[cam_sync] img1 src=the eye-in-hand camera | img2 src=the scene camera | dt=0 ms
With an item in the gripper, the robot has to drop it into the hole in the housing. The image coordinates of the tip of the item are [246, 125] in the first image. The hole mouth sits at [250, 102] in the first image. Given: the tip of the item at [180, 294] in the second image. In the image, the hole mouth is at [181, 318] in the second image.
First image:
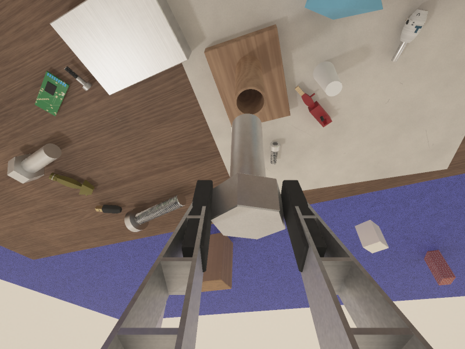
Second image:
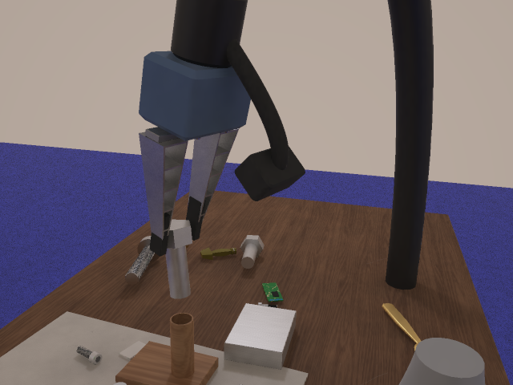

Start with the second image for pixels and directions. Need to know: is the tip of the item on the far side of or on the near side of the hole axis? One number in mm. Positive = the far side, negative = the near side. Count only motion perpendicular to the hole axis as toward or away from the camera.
+4.5

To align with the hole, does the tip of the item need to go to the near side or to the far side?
near side

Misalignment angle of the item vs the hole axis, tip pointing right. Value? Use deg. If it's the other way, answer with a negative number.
+5

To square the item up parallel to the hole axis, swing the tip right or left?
left

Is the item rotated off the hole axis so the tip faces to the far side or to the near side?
near side
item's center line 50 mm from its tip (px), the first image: [247, 187]
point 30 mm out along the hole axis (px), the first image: [251, 125]
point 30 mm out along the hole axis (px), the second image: [181, 291]
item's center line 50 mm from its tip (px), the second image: [175, 246]
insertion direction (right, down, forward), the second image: [-0.03, 0.95, 0.30]
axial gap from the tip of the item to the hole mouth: 24.6 mm
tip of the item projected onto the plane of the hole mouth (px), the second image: [181, 316]
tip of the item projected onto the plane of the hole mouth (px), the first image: [246, 106]

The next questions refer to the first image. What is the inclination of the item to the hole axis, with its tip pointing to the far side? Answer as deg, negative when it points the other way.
-6

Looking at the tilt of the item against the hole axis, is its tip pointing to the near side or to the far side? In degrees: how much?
near side, 6 degrees
